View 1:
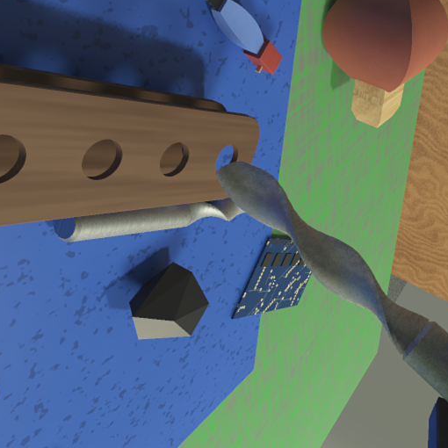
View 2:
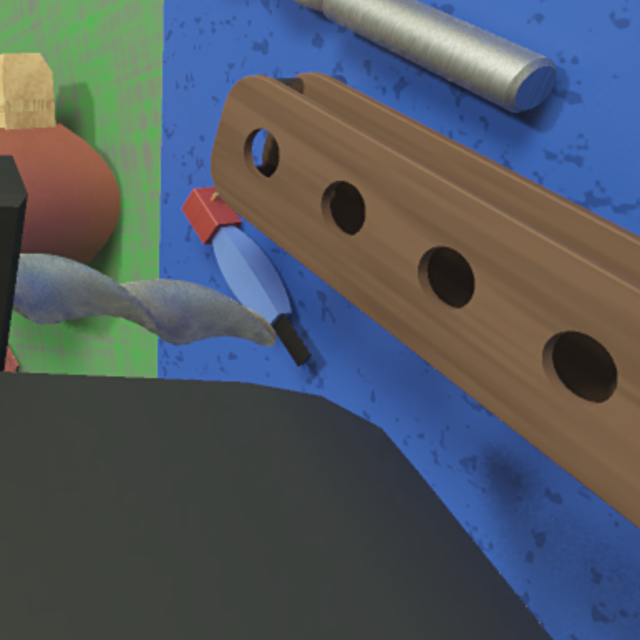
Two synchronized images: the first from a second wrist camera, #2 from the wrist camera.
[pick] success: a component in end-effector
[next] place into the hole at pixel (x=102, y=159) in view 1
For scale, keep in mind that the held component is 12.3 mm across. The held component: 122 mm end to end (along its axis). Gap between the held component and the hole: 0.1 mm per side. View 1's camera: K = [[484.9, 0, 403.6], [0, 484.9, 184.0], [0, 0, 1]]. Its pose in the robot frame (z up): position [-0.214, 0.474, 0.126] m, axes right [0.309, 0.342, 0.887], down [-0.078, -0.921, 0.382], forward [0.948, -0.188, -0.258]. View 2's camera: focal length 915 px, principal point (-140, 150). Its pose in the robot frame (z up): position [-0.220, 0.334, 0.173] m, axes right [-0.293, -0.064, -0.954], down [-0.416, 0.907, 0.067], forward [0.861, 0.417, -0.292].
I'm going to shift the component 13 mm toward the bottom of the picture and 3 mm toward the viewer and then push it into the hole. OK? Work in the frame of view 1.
Not yet. Tilt the component's back end 15.5° toward the top of the picture and 7.0° toward the viewer, pivoting on its leading end. Then make that move, and guide it straight in.
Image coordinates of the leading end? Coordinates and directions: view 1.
(231, 169)
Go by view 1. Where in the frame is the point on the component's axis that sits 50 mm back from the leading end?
(365, 291)
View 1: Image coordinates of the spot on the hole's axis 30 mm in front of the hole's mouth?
(183, 200)
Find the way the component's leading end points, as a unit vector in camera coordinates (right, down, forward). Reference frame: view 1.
[-0.75, -0.63, 0.18]
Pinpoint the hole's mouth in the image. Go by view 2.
(445, 277)
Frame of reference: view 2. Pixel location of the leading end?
(253, 326)
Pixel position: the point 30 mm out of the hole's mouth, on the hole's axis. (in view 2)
(322, 295)
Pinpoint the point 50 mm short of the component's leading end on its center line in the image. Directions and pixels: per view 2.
(47, 289)
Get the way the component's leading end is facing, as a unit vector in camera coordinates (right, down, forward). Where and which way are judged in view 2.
[0.90, 0.21, 0.39]
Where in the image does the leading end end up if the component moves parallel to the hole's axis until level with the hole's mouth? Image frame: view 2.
(397, 305)
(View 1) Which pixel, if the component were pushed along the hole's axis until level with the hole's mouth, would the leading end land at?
(134, 123)
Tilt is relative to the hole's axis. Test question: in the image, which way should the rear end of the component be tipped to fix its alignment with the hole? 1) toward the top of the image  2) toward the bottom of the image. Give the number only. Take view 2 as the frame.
2
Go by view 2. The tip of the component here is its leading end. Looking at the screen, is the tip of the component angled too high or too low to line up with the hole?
Too low
